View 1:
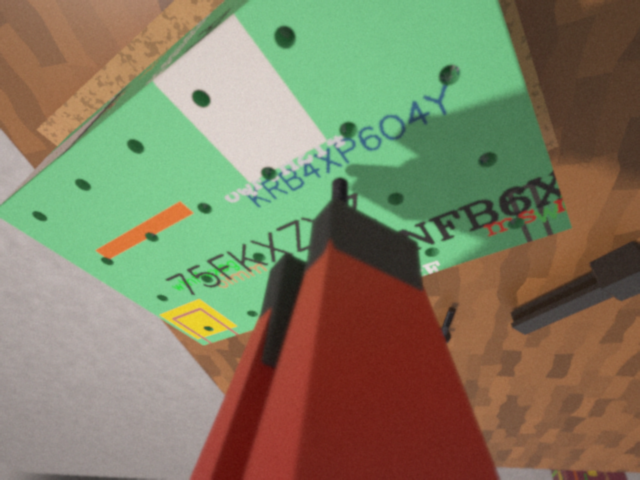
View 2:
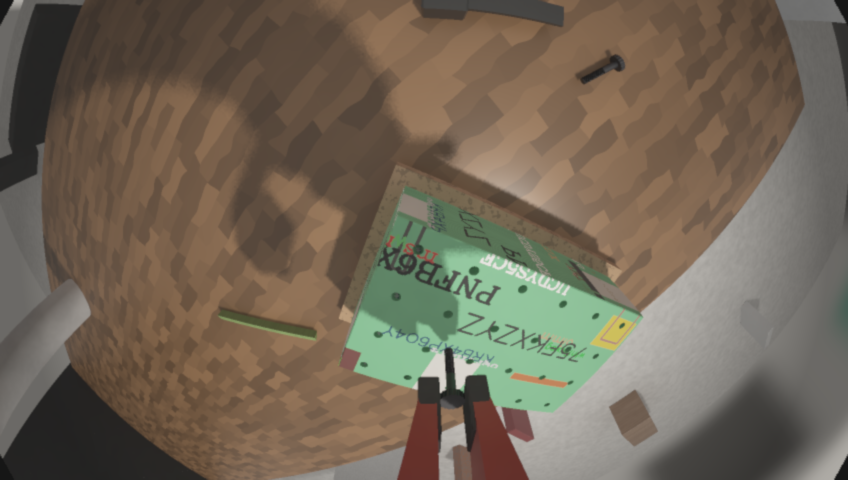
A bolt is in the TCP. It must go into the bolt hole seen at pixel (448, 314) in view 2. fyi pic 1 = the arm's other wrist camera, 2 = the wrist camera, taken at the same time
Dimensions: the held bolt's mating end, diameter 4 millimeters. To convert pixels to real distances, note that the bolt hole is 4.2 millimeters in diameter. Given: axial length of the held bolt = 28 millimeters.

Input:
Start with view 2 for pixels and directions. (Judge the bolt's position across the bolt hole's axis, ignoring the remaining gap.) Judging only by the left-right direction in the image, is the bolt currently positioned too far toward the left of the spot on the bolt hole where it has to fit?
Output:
Yes
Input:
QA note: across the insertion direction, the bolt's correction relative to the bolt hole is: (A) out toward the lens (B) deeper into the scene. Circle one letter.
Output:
A
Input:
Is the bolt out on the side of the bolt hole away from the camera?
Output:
Yes
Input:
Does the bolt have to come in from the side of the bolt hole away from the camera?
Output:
Yes
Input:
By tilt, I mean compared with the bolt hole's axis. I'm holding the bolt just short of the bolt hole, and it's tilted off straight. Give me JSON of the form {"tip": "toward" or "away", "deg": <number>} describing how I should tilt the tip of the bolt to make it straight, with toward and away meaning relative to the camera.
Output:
{"tip": "toward", "deg": 3}
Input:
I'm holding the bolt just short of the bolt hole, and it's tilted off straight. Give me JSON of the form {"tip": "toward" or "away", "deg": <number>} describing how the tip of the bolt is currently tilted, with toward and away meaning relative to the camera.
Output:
{"tip": "away", "deg": 3}
